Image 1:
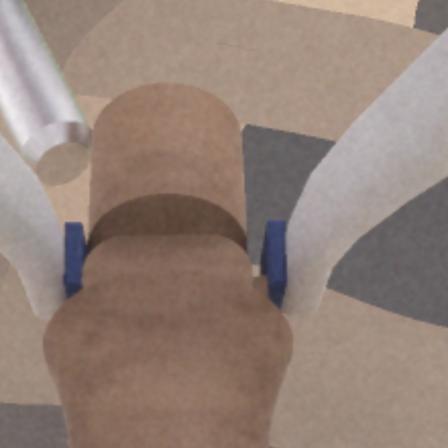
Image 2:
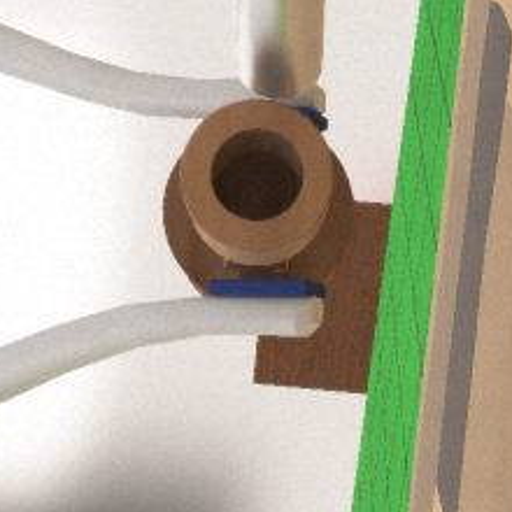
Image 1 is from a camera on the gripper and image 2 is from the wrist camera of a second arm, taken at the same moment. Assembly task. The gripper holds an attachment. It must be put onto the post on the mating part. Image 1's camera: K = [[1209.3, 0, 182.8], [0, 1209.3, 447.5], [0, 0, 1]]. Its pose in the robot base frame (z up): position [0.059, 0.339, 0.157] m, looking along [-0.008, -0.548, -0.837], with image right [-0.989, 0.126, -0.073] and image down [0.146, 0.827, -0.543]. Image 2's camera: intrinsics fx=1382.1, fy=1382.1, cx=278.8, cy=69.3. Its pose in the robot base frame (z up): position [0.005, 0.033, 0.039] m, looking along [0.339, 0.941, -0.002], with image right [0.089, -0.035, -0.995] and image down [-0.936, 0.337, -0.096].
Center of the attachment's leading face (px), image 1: (166, 140)
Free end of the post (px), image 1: (62, 164)
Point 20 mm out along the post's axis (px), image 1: (114, 267)
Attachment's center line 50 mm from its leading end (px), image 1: (169, 446)
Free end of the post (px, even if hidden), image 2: (279, 71)
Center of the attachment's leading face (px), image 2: (256, 174)
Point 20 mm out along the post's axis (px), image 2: (279, 149)
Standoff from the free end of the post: 4 mm
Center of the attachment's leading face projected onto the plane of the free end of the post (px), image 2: (256, 158)
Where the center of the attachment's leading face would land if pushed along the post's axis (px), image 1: (156, 121)

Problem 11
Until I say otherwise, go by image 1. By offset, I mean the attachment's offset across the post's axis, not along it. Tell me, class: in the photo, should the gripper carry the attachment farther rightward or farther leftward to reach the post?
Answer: It should carry it farther leftward.

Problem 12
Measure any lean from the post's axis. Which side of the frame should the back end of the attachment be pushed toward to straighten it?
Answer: Right

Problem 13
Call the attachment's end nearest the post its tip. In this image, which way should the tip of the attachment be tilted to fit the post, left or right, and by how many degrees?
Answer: Left, 21 degrees

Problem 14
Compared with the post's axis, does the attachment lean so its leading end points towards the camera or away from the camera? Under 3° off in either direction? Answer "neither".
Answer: Away

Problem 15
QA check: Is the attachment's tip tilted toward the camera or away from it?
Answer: The tip is tilted 8° away from the camera.

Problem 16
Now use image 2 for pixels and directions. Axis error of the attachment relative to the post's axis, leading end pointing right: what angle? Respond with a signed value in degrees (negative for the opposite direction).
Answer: 0

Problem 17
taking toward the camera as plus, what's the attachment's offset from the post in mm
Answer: +14 mm

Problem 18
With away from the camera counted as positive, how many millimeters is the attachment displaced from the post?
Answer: -14 mm
